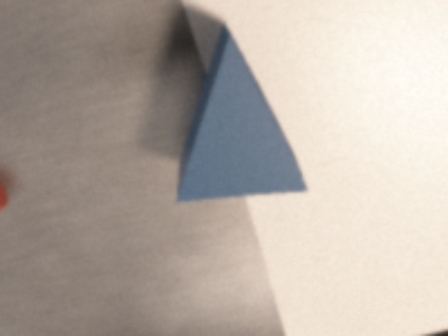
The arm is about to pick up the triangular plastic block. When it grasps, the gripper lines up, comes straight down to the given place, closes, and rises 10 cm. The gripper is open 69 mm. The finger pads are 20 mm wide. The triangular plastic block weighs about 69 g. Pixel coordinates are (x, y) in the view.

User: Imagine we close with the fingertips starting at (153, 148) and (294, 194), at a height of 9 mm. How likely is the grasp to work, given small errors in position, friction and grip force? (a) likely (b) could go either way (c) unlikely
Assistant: b
